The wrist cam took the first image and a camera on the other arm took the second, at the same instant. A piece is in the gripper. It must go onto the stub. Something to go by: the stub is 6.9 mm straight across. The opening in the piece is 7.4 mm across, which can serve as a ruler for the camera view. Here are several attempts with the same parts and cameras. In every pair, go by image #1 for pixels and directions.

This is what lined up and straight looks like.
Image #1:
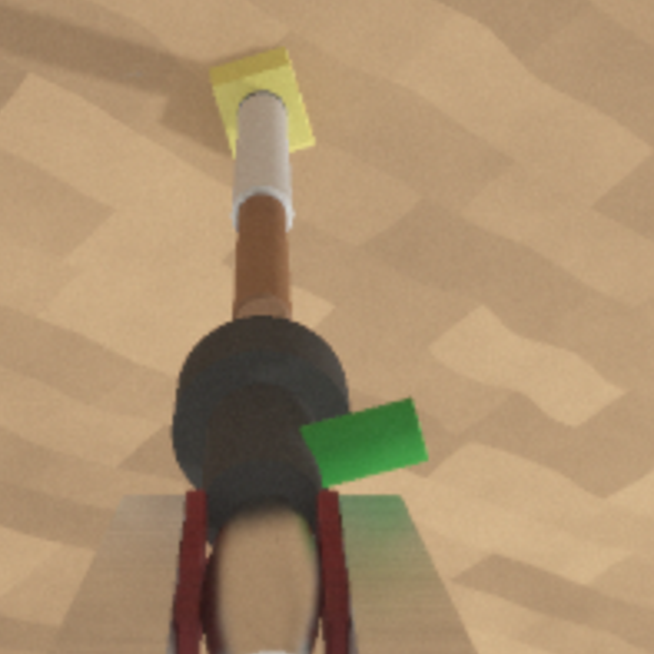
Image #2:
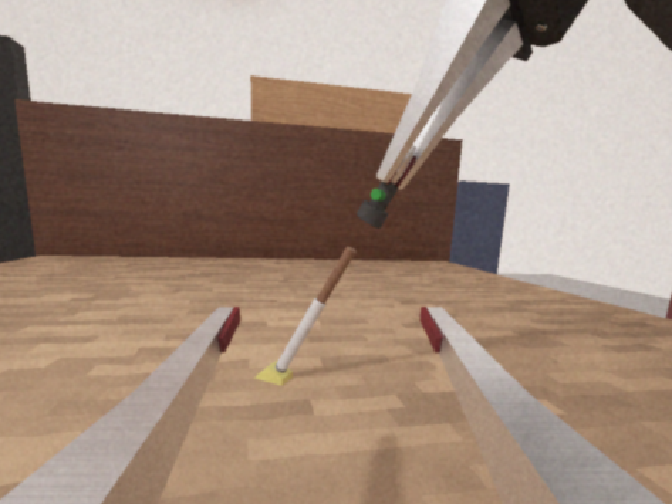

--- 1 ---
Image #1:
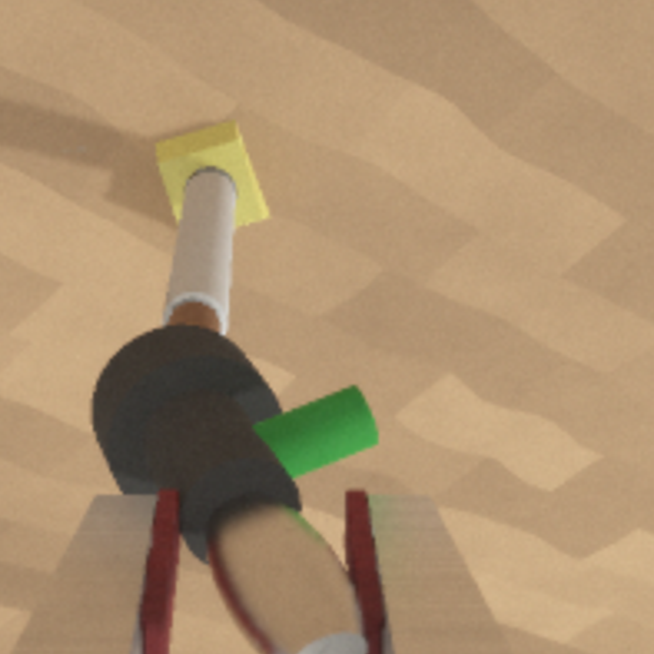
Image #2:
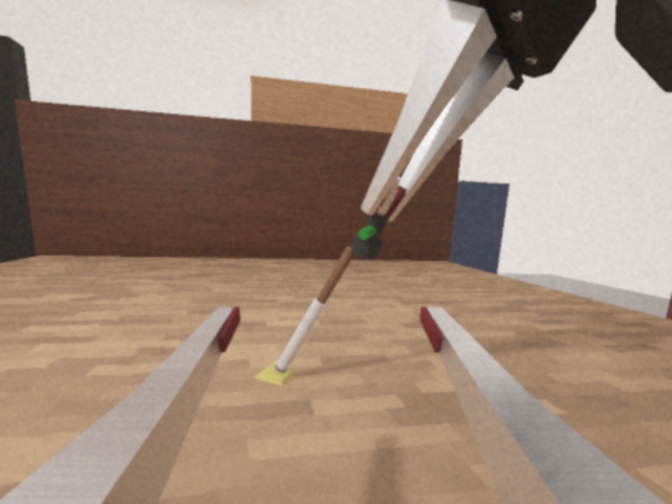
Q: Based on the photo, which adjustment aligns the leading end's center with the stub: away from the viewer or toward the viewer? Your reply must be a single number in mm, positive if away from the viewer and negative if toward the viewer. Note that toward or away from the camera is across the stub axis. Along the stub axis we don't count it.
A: +8.8
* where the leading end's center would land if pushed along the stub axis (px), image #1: (177, 389)

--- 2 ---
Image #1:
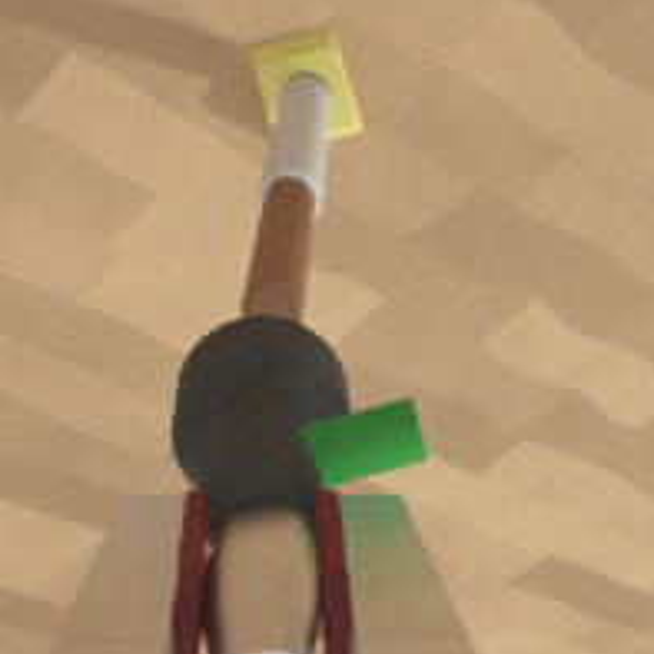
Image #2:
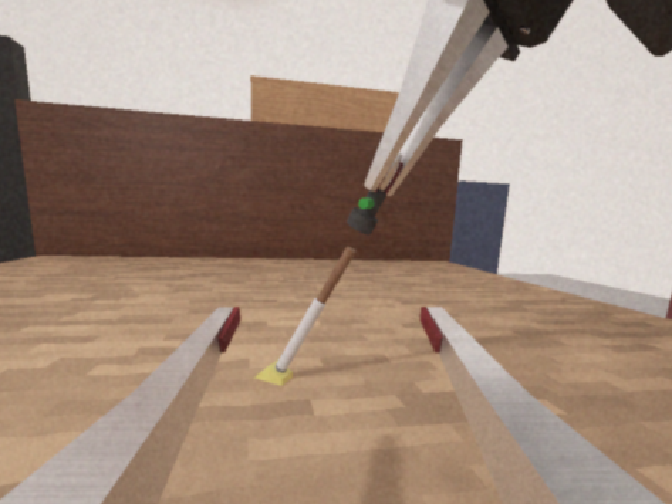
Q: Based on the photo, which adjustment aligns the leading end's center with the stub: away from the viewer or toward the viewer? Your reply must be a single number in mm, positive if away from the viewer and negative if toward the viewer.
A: -3.8
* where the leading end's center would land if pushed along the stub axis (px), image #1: (269, 344)
